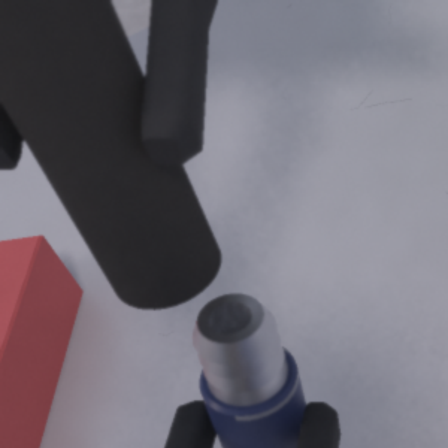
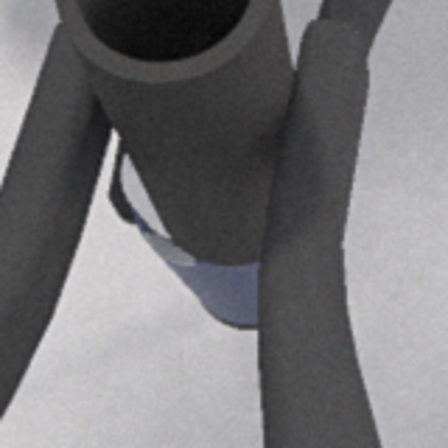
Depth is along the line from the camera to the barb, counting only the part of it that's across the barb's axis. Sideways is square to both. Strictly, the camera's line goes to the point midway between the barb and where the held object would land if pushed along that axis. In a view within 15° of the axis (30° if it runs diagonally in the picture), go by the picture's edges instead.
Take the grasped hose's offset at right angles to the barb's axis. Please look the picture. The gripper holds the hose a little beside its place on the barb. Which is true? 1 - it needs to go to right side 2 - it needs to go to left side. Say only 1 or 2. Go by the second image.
2
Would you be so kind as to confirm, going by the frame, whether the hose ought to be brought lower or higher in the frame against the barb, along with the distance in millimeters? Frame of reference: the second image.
Higher, 5 mm
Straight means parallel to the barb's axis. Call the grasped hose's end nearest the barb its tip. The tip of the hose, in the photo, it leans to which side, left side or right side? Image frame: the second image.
left
